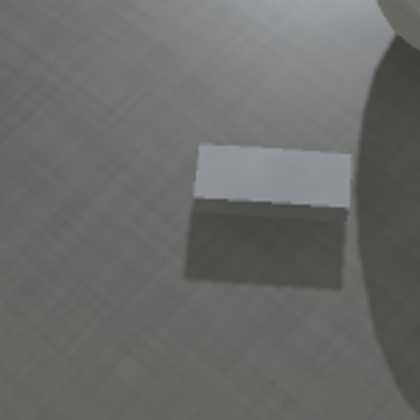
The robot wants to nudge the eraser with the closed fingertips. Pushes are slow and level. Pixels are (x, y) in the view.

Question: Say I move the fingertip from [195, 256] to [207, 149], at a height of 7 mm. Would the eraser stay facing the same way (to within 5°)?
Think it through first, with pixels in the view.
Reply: In the view, it goes mostly up.
The center of mass is at [273, 182].
The push's line passes left of the center of mass.
Pushing up, left of the center of mass, turns it clockwise.
Answer: No.
